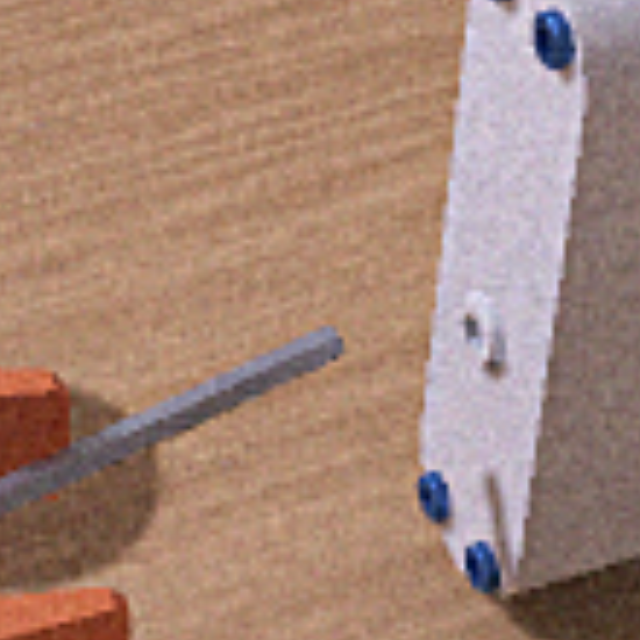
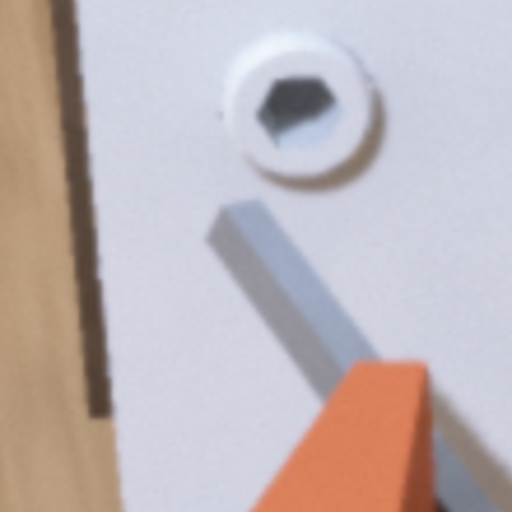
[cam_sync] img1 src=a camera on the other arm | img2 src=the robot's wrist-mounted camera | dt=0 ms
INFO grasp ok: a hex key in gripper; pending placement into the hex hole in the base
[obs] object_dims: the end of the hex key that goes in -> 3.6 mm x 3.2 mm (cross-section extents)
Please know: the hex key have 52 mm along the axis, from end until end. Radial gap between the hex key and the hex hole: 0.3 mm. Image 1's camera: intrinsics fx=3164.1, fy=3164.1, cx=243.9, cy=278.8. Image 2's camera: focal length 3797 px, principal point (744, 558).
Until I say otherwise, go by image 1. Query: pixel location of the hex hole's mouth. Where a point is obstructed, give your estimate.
(472, 332)
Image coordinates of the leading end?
(335, 340)
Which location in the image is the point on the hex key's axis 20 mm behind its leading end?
(165, 421)
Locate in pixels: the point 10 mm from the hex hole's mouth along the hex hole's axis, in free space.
(378, 357)
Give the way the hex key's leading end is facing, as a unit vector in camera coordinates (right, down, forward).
[0.80, -0.36, 0.47]
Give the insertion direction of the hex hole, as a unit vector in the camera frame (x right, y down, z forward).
[0.91, -0.23, 0.33]
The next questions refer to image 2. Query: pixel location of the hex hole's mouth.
(299, 113)
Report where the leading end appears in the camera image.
(241, 231)
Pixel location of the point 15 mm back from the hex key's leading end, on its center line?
(344, 369)
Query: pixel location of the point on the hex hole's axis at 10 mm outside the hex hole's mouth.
(318, 197)
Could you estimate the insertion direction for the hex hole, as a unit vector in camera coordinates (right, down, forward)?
[-0.19, -0.50, 0.85]
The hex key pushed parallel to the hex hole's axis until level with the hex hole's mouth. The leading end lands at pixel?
(222, 121)
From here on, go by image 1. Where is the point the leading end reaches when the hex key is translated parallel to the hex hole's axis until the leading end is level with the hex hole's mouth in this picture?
(454, 309)
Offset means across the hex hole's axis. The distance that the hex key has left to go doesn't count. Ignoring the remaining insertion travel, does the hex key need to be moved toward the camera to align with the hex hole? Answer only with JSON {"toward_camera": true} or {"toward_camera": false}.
{"toward_camera": true}
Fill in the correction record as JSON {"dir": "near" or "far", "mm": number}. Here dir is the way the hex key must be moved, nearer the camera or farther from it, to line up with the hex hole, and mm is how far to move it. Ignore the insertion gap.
{"dir": "near", "mm": 2.8}
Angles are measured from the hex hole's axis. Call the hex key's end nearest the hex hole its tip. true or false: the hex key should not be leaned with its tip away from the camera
true
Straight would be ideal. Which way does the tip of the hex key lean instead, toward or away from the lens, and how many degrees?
Away from the lens, 9°
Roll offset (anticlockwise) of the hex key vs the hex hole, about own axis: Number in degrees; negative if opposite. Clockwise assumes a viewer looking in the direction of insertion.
0
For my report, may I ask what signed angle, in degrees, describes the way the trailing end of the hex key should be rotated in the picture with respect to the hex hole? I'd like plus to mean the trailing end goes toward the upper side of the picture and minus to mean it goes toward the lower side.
+9°
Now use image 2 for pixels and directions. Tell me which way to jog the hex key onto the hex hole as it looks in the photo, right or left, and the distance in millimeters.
Right, 3.8 millimeters
